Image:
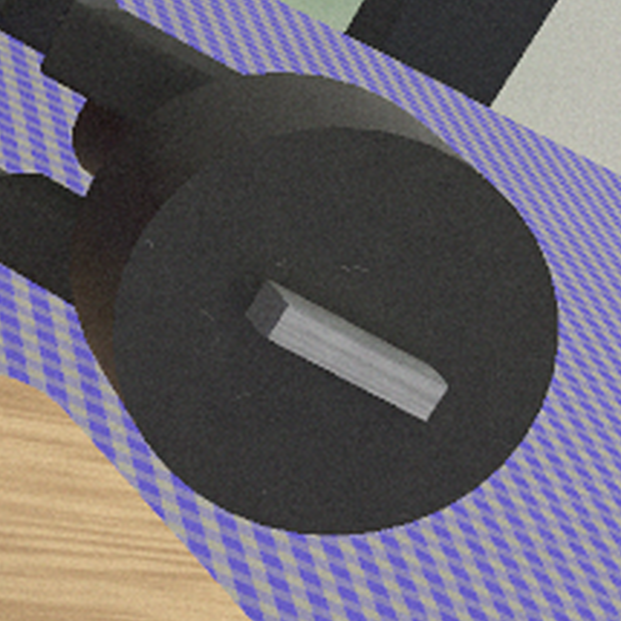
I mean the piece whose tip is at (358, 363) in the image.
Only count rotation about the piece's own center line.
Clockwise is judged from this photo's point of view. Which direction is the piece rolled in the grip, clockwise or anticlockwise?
Clockwise
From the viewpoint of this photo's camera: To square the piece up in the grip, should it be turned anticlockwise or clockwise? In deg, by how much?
6 degrees anticlockwise
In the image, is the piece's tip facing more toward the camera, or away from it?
Toward
